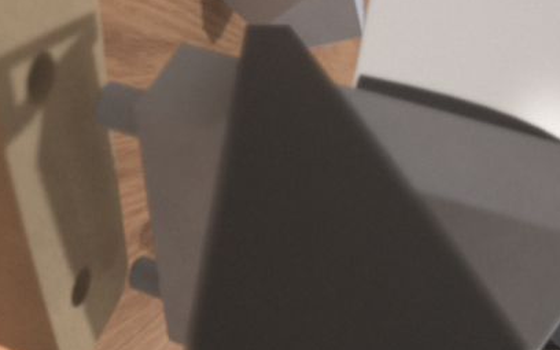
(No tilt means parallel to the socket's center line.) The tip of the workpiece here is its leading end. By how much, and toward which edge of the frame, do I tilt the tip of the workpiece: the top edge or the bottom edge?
4° toward the bottom edge
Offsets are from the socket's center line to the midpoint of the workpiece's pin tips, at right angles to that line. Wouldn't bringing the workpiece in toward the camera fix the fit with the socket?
Yes
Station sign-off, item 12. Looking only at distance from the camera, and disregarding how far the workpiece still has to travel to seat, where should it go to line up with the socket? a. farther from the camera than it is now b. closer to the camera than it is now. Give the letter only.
b
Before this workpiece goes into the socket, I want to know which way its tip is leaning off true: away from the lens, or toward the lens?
Away from the lens
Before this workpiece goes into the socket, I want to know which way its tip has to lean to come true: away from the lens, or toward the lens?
Toward the lens
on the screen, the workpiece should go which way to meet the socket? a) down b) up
a
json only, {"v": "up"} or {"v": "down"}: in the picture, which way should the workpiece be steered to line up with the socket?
{"v": "down"}
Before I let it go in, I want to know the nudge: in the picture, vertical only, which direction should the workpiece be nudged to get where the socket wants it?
Down
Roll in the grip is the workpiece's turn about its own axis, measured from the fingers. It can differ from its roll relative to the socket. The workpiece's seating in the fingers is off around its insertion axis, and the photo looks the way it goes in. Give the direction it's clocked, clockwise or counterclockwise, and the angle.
counterclockwise, 6°
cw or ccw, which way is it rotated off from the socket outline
ccw
